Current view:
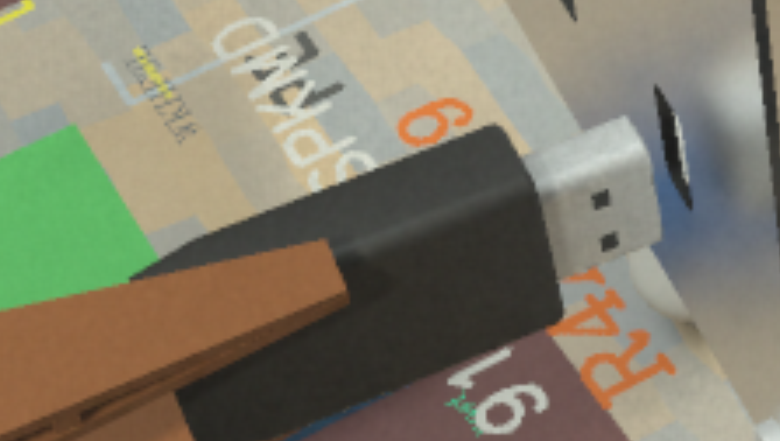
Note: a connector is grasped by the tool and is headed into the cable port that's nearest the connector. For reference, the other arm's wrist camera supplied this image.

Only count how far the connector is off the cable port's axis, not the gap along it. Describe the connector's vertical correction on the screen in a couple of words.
Move it up
